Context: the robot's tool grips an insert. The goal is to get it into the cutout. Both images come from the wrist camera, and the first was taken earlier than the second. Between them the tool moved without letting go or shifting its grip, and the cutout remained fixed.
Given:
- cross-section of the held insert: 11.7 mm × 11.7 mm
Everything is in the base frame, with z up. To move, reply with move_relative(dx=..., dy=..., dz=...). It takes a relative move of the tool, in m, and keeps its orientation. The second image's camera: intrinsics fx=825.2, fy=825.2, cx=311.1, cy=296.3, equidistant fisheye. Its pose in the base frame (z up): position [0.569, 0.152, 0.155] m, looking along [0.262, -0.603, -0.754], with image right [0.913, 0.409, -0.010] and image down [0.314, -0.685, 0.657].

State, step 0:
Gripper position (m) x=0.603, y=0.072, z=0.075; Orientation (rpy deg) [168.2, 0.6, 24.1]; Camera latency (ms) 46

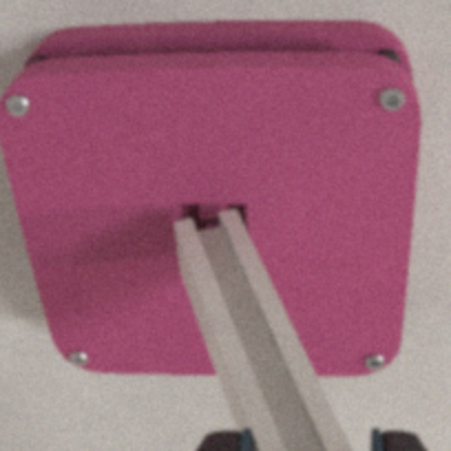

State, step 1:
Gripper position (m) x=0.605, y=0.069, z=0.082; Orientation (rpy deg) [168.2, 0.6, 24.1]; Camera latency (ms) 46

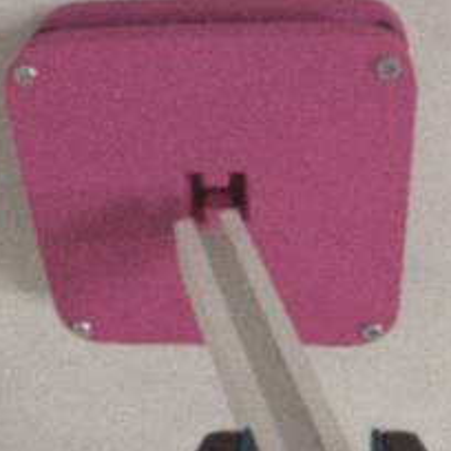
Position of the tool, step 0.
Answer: x=0.603, y=0.072, z=0.075
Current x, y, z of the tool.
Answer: x=0.605, y=0.069, z=0.082
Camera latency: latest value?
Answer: 46 ms
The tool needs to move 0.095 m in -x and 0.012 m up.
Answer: move_relative(dx=-0.095, dy=0.000, dz=0.012)
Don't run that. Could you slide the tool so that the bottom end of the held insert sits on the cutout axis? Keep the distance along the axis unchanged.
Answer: move_relative(dx=0.000, dy=0.002, dz=0.000)
